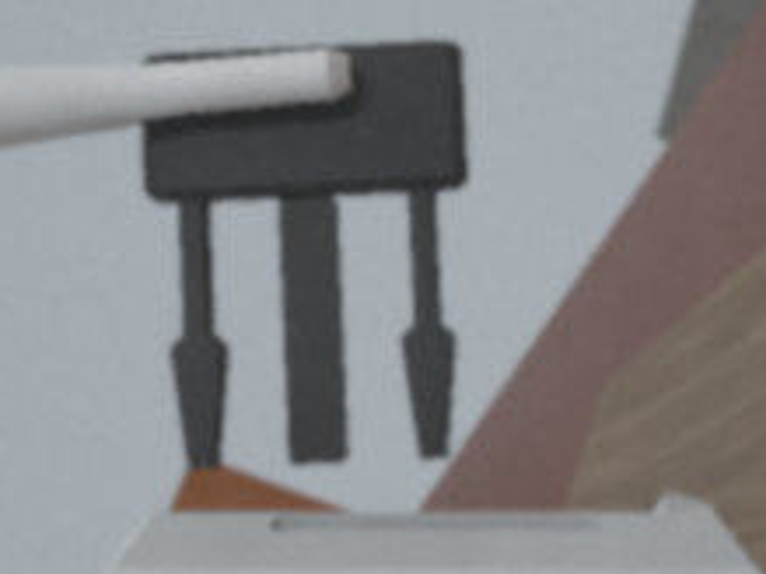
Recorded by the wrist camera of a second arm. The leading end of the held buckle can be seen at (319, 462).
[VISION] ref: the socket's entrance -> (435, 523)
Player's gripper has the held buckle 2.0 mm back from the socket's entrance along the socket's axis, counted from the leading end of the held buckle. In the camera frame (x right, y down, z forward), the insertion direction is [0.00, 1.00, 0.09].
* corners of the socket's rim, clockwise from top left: (274, 517), (596, 517), (602, 529), (268, 529)
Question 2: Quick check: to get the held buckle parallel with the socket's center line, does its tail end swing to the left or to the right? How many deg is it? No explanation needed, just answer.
right, 2 deg
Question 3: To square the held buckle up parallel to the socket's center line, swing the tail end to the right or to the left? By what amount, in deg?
right, 2 deg
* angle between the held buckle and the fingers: 92 deg
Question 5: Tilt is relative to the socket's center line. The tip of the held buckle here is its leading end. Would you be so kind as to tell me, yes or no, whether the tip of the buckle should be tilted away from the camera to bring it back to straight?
Yes
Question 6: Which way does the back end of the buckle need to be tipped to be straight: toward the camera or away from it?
The back end needs to be tipped toward the camera.
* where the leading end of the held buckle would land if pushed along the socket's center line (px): (319, 481)
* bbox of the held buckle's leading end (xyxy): [186, 455, 448, 470]
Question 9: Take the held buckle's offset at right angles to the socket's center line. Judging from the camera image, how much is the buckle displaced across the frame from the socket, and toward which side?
12 mm toward the left
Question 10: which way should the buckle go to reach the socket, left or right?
right
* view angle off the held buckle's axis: 85 deg
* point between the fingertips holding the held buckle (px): (354, 74)
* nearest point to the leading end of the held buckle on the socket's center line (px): (435, 502)
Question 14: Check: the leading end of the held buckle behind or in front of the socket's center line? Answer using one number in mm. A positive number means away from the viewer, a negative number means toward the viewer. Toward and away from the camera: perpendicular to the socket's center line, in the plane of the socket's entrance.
18
